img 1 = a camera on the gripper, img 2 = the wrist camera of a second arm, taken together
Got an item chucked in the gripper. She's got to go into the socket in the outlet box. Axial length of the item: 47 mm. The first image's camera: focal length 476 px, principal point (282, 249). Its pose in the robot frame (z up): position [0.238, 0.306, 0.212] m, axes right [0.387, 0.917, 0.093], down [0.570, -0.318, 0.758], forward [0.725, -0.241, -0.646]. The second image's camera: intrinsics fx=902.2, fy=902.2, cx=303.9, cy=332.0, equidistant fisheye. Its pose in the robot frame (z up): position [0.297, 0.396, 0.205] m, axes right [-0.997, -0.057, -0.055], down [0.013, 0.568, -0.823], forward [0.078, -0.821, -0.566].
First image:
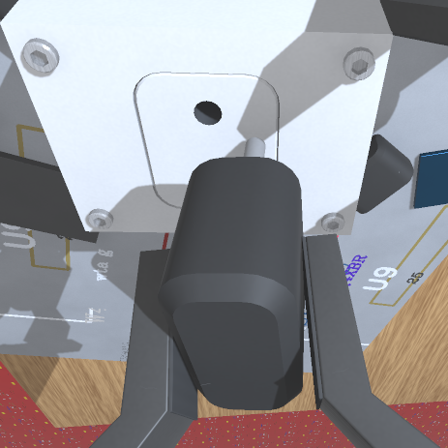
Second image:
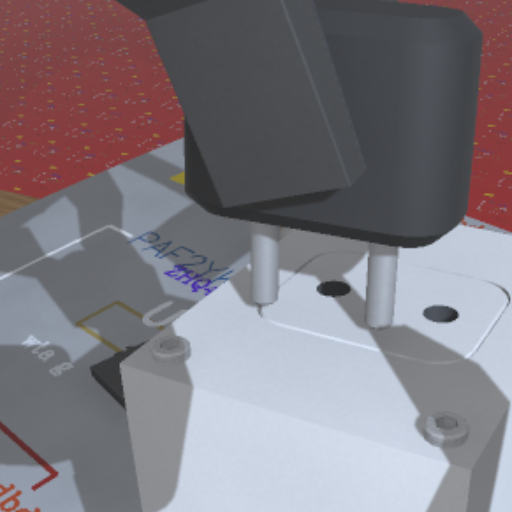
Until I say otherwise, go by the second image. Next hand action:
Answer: Tilt the item's tail end 2° to the left and 3° toward the viewer, pivoting on its tip. Twist it 6° clockwise, as seen from its tail end. Shift the item 10.4 mm to the right and 7.0 mm away from the viewer. Then guide it straight in.
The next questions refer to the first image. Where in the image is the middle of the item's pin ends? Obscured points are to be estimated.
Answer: (260, 178)
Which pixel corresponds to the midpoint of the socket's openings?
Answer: (211, 150)
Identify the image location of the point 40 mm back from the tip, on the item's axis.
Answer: (241, 327)
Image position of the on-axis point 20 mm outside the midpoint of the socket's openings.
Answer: (202, 215)
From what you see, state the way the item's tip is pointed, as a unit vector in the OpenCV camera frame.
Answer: [0.05, -0.75, 0.66]
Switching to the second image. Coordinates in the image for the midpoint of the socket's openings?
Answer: (386, 301)
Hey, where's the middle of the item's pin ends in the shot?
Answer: (320, 312)
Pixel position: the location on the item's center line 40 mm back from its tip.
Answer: (329, 53)
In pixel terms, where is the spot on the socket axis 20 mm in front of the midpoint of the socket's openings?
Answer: (389, 185)
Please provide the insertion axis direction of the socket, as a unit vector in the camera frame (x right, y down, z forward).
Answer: [0.02, 0.86, 0.51]
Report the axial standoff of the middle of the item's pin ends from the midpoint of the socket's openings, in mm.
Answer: 1.7 mm
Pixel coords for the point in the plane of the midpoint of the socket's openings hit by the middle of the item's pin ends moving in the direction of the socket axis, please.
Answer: (320, 321)
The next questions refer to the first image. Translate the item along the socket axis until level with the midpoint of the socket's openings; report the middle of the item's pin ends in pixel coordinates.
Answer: (260, 173)
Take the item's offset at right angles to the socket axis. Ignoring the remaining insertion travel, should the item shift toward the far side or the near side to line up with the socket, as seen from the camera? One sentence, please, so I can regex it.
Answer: It should shift toward the near side.
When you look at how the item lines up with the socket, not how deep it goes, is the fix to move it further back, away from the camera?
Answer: No
